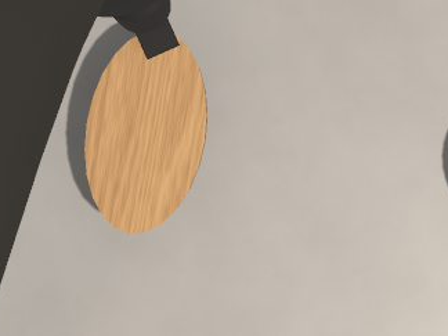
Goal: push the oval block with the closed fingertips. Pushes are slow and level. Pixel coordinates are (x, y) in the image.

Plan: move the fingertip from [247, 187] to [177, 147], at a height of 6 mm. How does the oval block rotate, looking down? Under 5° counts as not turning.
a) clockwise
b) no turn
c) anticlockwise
b

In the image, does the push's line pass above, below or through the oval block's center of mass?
Through it

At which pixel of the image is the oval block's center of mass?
[147, 131]

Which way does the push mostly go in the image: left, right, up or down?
left
